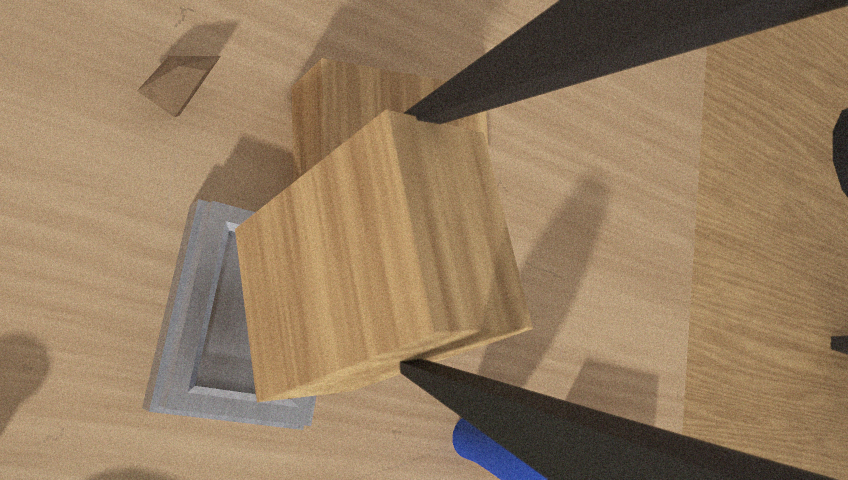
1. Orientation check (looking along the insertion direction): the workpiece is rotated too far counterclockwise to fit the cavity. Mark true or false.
True
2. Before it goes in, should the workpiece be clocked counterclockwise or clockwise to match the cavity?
clockwise
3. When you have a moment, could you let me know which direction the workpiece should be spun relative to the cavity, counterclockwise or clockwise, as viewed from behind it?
Clockwise
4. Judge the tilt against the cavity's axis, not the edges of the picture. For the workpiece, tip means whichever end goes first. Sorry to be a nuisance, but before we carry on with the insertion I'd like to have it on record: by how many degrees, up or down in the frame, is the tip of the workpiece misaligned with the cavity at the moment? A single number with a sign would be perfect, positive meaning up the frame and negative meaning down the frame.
-12.4°
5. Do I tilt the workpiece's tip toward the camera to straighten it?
No.
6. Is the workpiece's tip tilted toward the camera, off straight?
Yes.
